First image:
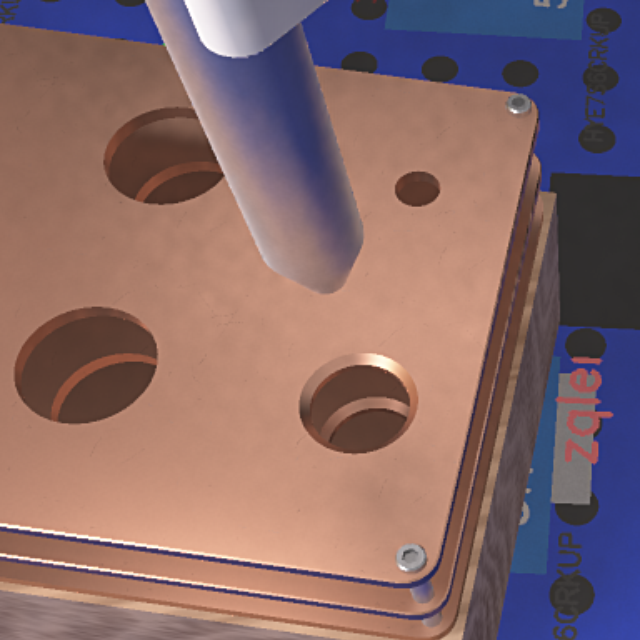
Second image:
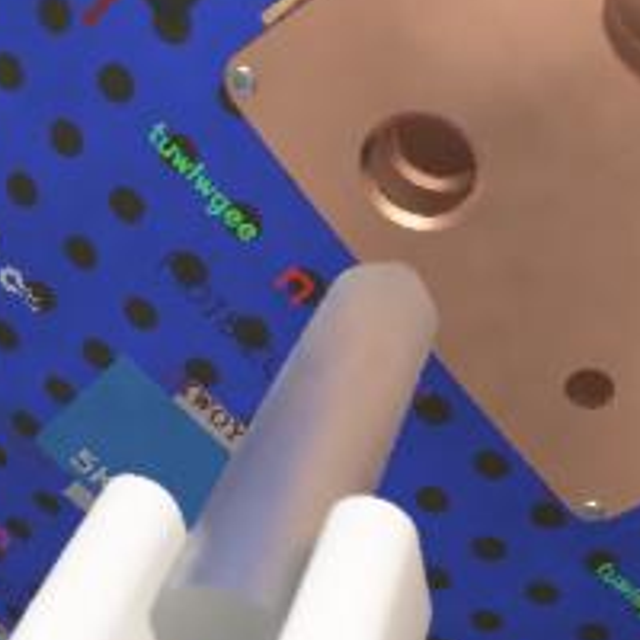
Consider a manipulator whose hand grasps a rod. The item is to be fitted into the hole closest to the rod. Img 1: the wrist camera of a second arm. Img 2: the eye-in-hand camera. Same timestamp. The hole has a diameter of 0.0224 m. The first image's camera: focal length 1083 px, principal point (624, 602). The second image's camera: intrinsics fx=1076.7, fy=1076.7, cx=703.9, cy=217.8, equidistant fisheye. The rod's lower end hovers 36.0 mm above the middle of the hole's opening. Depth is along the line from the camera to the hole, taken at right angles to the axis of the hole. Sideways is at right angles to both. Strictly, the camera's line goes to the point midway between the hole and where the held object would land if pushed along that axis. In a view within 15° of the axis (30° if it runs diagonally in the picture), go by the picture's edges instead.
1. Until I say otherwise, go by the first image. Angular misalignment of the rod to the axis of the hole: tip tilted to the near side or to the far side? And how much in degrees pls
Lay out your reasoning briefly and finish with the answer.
If it were straight, the rod would be seen about 41° from end-on
It's seen about 39° from end-on
Its back end leans 41 - 39 = 2° to the near side, so its tip points to the far side
Answer: Far side, 2 degrees
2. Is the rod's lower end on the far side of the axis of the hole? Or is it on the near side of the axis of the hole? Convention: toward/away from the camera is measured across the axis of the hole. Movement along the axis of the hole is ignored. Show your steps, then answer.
The first image: tip at (326, 276), hole at (358, 402)
The second image: tip at (397, 282), hole at (421, 171)
Let g be the gap along the axis, d the offset away from the first image's camera, and s the offset to the right in the first image
s ≈ 2.0 mm
In the first image it looks 24.5 mm out along the axis: 0.57 g + 0.82 d - 0.01 s = 24.5
In the second image it looks 5.1 mm across the axis (right is positive): 1.0 d + 0.01 s = 5.1
Solving: g = 35.7 mm, d = 5.1 mm
Answer: Far side
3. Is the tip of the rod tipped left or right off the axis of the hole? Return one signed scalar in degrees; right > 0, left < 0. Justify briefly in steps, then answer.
Tip at (326, 276)
30 mm back along its center line: (283, 164)
If it were straight, that would be at (287, 160)
The difference has a component of 5.1 px left
At about 6.01 px/mm, that's 5.1 / 6.01 = 0.8 mm
Its back end leans asin(0.8 / 30) = 2° that way, so its tip points right
Answer: 2
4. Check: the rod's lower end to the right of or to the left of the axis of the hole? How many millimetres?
Right, 2.0 mm
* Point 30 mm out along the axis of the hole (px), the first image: (329, 319)
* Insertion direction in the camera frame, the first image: [-0.04, 0.38, 0.92]
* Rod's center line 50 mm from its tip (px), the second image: (312, 458)
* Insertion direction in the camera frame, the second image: [-0.01, -0.46, 0.89]
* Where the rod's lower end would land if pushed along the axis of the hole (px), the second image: (439, 190)
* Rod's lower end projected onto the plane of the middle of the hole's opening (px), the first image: (361, 381)
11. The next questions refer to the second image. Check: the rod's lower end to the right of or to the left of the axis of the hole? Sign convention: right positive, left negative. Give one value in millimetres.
5.1
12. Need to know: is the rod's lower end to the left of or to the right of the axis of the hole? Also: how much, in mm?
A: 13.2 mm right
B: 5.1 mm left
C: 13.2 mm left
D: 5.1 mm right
D
